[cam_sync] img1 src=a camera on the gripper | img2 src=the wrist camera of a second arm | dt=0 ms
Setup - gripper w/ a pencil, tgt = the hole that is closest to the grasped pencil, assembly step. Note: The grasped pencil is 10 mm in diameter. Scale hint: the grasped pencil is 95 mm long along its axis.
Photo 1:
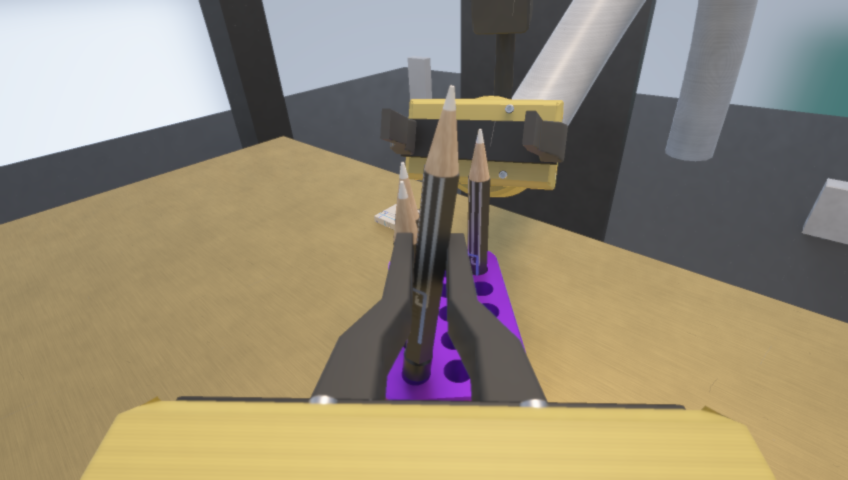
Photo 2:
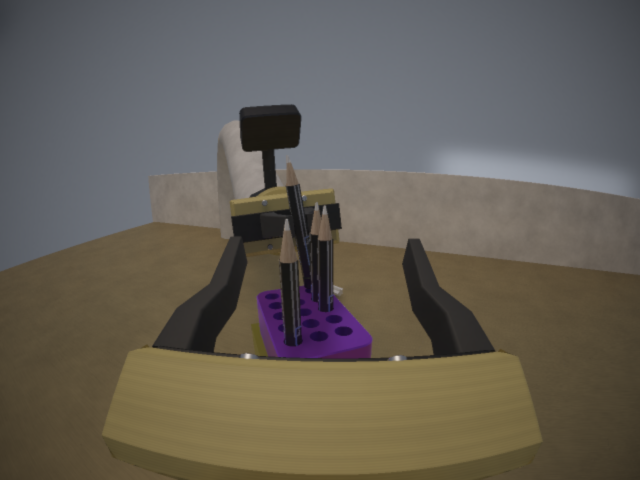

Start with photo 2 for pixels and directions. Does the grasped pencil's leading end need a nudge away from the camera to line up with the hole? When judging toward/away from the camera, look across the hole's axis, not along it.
No

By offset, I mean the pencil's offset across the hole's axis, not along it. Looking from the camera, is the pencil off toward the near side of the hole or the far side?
Far side

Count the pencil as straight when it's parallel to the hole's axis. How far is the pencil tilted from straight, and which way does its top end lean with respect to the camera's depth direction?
2 degrees, top end toward the camera

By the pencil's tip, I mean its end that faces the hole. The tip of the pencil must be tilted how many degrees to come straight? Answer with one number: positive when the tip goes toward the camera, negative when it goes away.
+2°

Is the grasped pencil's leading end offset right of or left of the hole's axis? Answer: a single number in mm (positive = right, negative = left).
-0.6

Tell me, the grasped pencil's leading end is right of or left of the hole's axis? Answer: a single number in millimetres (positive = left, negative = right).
0.6

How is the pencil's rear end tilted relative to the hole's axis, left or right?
Left

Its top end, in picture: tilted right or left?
left
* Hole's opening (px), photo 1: x=416, y=373
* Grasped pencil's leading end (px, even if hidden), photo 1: x=416, y=371
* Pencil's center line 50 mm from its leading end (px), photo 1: x=431, y=253
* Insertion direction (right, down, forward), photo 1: [0.05, 0.84, 0.54]
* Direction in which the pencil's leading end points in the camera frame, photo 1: [-0.09, 0.84, 0.54]
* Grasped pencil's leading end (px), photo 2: x=311, y=286
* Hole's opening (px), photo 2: x=311, y=290
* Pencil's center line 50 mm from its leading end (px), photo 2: x=299, y=221
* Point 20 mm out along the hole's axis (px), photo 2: x=311, y=265
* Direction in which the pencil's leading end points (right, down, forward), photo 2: [0.15, 0.94, 0.31]
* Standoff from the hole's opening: 2.6 mm
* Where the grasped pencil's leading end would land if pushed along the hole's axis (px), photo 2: x=311, y=289
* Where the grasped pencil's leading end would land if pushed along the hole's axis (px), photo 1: x=416, y=376
